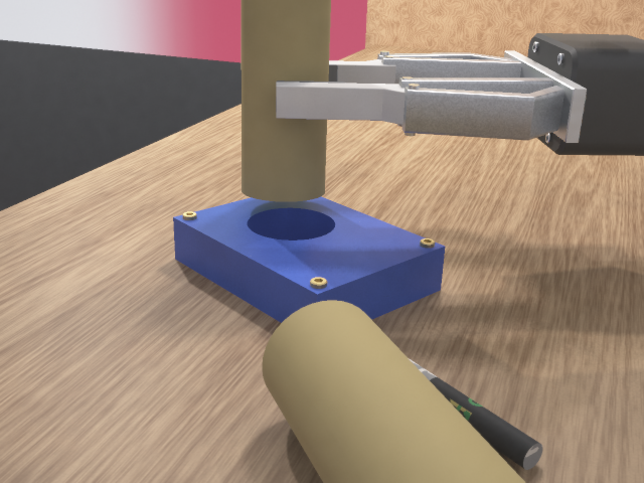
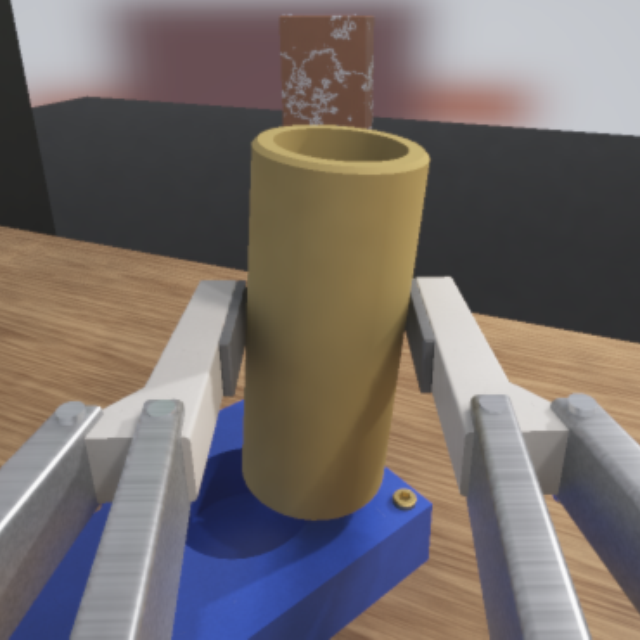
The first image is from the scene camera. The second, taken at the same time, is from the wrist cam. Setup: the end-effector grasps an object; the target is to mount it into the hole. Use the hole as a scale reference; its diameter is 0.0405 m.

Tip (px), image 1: [283, 191]
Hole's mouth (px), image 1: [291, 223]
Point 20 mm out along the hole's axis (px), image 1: [291, 181]
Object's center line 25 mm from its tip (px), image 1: [284, 139]
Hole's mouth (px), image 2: [243, 497]
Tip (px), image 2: [313, 463]
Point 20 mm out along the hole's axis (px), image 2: [238, 440]
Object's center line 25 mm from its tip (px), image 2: [319, 389]
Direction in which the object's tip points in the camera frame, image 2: [-0.08, 0.92, 0.38]
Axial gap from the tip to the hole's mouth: 9 mm
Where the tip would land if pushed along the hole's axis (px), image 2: [313, 486]
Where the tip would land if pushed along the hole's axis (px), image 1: [283, 208]

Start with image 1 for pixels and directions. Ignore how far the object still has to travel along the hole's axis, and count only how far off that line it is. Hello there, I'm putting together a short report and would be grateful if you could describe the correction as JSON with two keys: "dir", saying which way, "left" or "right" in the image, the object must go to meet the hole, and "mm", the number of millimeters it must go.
{"dir": "right", "mm": 4}

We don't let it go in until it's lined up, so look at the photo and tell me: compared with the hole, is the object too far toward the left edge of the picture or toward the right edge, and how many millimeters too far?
Toward the left edge, 4 mm

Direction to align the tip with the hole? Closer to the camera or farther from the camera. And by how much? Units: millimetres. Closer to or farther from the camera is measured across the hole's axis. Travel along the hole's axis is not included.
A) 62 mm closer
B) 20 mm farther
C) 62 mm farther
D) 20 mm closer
D

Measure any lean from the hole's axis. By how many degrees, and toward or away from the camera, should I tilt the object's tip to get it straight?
5 degrees, away from the camera.

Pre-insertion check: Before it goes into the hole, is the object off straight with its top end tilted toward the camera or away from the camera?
Its top end is tilted 5° away from the camera.

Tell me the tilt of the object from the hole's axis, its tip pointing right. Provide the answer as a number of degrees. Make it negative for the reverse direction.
0
